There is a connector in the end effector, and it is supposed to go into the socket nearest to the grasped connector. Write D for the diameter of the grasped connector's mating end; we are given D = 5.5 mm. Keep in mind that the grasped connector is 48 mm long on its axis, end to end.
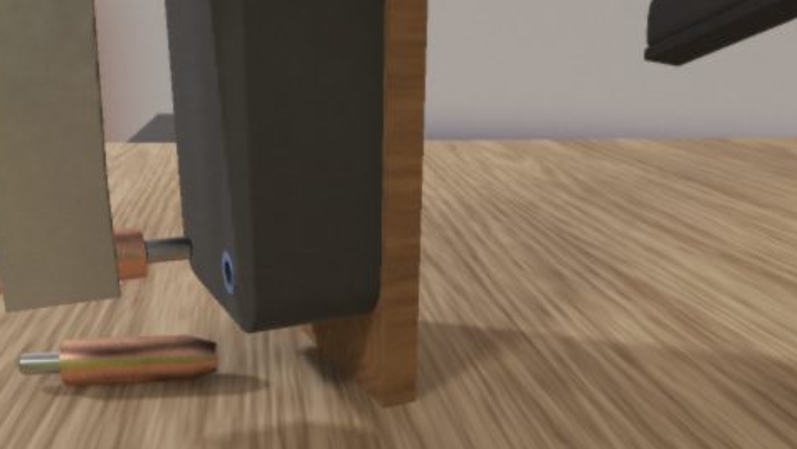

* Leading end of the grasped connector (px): [190, 247]
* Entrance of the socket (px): [228, 272]
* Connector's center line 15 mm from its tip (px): [123, 254]
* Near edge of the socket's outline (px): [231, 272]
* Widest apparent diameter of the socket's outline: 25 px
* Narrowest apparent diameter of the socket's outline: 6 px
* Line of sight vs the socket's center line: 76°
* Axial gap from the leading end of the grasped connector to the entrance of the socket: 7 mm
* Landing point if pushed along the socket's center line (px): [222, 243]

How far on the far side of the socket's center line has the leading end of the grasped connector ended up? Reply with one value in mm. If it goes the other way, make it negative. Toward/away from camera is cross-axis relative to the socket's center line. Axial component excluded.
2

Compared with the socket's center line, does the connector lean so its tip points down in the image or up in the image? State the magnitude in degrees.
0°

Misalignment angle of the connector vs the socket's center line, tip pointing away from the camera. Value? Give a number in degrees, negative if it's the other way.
1
